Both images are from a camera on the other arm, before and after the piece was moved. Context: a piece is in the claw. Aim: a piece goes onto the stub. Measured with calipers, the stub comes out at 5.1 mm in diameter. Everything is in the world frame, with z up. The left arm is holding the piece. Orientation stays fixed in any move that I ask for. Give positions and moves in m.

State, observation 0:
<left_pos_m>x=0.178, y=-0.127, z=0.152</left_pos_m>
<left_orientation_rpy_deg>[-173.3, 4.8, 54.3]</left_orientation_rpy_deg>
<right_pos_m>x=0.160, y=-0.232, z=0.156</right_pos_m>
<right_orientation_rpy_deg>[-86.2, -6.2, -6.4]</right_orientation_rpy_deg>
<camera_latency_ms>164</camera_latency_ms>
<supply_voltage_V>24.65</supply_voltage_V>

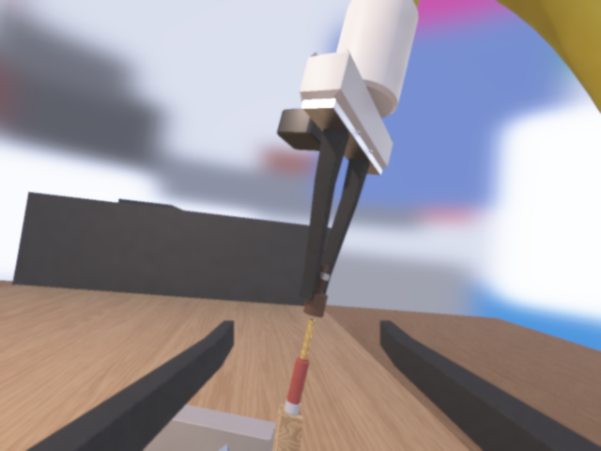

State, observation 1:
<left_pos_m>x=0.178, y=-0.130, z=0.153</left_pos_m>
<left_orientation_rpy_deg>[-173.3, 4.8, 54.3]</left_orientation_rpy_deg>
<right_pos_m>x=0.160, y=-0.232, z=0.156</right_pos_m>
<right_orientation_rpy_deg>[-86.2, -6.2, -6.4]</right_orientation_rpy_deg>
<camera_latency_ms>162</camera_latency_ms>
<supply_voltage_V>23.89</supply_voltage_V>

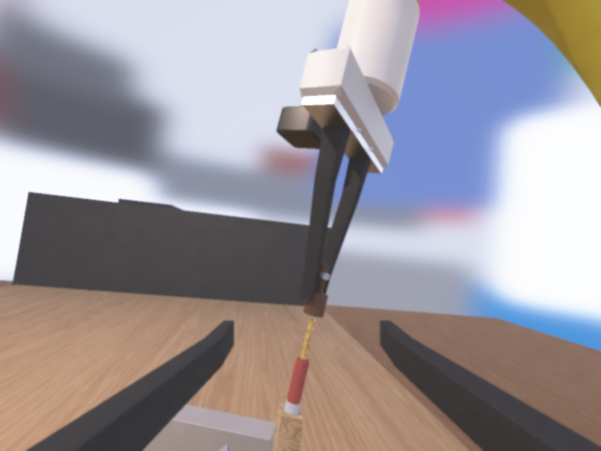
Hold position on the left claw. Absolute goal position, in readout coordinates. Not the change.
x=0.178, y=-0.130, z=0.153

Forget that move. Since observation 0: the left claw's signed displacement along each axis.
x=0.000, y=-0.003, z=0.001
